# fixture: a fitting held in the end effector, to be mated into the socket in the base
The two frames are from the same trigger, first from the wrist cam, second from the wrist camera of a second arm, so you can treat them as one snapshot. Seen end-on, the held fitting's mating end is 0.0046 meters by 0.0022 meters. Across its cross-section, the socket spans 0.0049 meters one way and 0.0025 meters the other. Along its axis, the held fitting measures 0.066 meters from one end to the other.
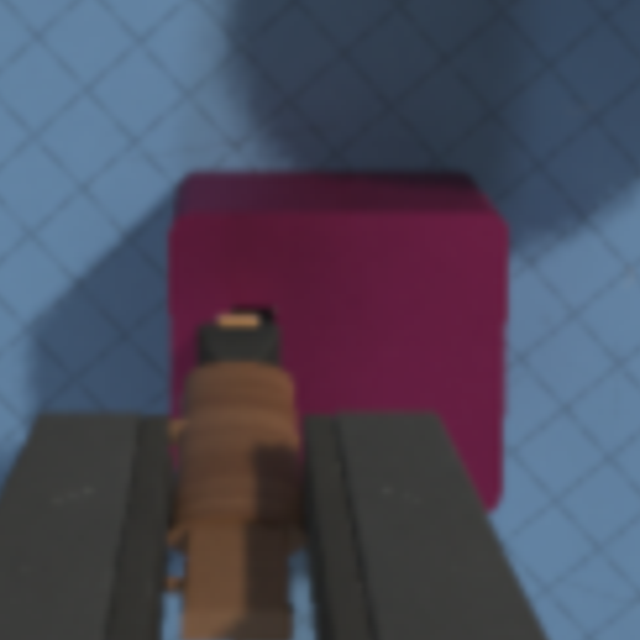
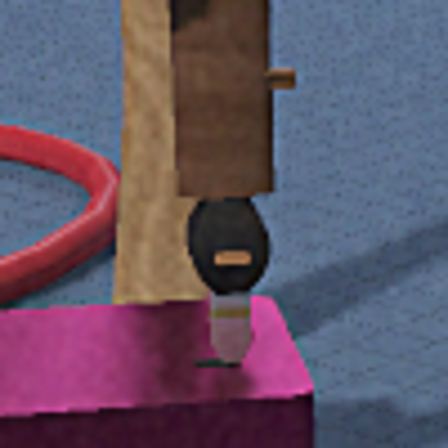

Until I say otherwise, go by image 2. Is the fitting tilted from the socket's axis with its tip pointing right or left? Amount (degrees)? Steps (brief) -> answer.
Tip at (231, 360)
30 mm back along its center line: (223, 98)
If it were straight, that would be at (222, 98)
The difference has a component of 0.8 px right
At about 9.36 px/mm, that's 0.8 / 9.36 = 0.1 mm
Its rear end leans asin(0.1 / 30) = 0° that way
Answer: 0°

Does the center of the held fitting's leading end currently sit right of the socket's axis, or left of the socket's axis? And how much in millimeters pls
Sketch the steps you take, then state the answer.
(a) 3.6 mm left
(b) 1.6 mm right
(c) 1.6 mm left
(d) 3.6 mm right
Tip at (231, 360), socket at (217, 362)
Gap along the axis ≈ 0.2 mm
Pushed straight in, it lands at (231, 362)
Its miss has a component of 14.5 px right
Scale that way ≈ 8.94 px/mm
Offset = 14.5 / 8.94 = 1.6 mm
Answer: b

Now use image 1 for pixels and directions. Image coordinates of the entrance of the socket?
(252, 318)

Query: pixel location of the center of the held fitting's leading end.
(238, 318)

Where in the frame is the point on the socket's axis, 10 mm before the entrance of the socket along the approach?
(253, 348)

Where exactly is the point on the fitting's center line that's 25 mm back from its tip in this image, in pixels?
(237, 401)

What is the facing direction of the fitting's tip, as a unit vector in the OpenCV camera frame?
[0.03, -0.17, 0.99]

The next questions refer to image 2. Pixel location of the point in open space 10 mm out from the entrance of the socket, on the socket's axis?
(214, 278)

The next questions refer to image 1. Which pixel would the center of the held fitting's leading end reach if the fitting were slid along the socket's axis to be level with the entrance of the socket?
(238, 318)
